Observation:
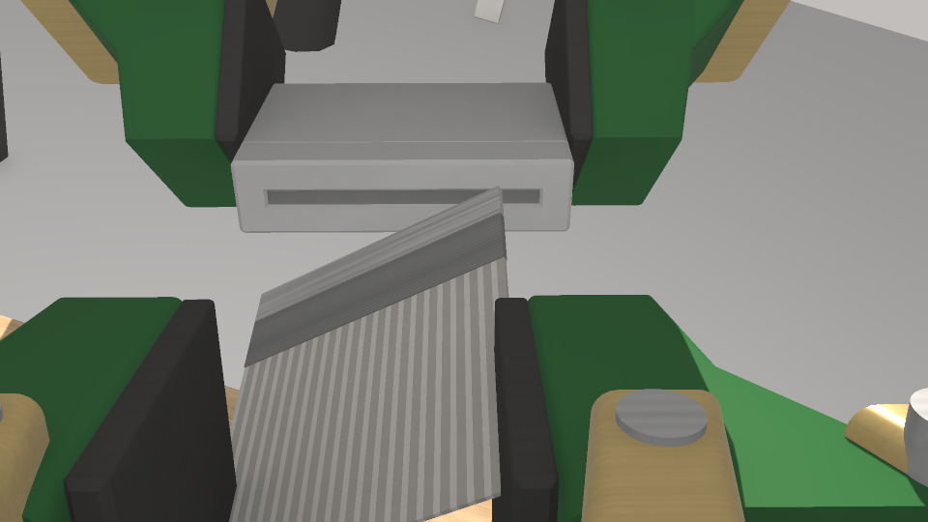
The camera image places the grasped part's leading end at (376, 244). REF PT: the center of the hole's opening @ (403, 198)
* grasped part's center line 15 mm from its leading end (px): (364, 358)
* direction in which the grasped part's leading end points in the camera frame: [-0.01, -0.65, 0.76]
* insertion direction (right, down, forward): [-0.01, -0.50, 0.86]
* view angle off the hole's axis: 26°
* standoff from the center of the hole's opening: 7.2 mm
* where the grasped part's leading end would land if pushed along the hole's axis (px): (381, 210)
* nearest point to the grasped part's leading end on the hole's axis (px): (400, 231)
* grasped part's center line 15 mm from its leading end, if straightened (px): (362, 333)
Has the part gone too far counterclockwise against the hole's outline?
Yes
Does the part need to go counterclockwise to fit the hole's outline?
No
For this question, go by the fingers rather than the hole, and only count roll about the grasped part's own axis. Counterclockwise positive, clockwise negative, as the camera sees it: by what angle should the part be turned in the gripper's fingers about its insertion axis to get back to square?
-29°
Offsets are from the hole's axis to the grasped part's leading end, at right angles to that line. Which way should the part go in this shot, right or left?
It should go right.
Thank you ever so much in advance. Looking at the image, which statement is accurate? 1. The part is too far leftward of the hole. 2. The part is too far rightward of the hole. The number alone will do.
1
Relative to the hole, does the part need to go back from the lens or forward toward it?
Forward toward the lens, 1.8 mm.
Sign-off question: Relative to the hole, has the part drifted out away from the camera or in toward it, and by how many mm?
Out away from the camera, 1.8 mm
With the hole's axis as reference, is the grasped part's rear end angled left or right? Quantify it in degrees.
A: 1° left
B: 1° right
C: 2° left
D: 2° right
D
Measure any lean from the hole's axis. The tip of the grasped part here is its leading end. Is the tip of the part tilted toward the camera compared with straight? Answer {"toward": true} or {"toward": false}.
{"toward": true}
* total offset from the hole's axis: 2.8 mm
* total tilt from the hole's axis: 10°
